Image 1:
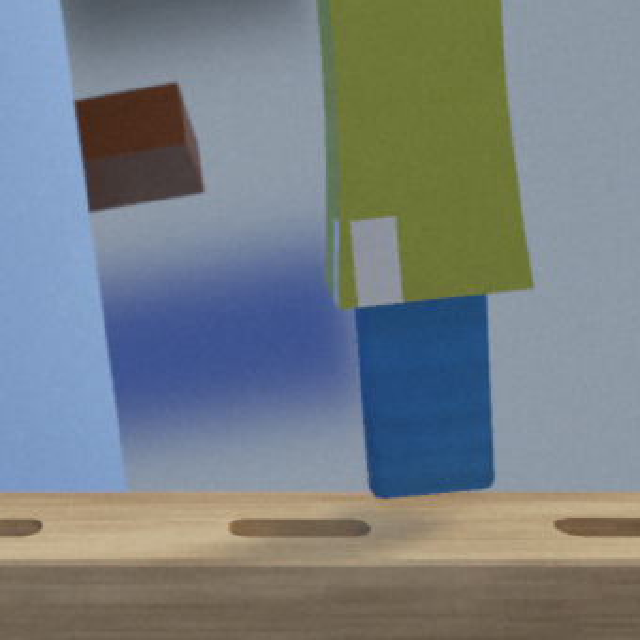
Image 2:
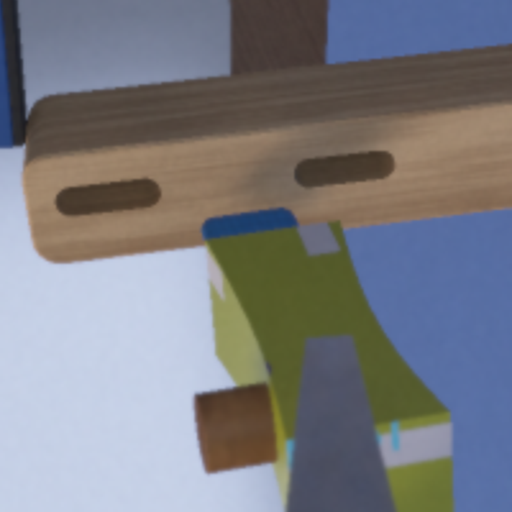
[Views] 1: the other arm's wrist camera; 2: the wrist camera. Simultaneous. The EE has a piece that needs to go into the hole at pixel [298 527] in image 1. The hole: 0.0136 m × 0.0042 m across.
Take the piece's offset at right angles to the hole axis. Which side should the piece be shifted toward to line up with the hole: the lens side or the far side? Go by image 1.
the lens side

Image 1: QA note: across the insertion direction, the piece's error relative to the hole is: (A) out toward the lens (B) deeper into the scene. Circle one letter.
B

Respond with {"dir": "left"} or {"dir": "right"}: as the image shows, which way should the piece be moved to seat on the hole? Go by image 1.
{"dir": "left"}

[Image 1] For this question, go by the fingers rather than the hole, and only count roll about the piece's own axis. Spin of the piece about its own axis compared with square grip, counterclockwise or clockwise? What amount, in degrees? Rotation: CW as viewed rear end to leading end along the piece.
0 degrees

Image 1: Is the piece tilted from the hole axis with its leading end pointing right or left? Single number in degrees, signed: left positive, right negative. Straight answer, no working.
-6

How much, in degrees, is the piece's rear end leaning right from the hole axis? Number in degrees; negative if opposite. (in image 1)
-6

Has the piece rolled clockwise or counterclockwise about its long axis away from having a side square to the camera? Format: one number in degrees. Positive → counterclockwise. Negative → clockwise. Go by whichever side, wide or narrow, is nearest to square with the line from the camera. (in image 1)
10
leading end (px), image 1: [431, 488]
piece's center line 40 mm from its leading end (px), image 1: [405, 74]
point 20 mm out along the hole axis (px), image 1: [302, 322]
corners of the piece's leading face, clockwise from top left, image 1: [371, 488], [486, 477], [494, 488], [375, 499]
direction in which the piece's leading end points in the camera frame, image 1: [0.11, 0.96, 0.24]
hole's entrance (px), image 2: [344, 169]
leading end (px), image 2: [247, 222]
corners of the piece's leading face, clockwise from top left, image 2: [202, 218], [289, 206], [291, 226], [204, 238]
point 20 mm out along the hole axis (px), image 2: [363, 229]
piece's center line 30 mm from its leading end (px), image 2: [292, 320]
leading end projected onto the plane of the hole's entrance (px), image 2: [246, 216]
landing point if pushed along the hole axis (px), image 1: [430, 505]

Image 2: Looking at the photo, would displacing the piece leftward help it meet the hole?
No
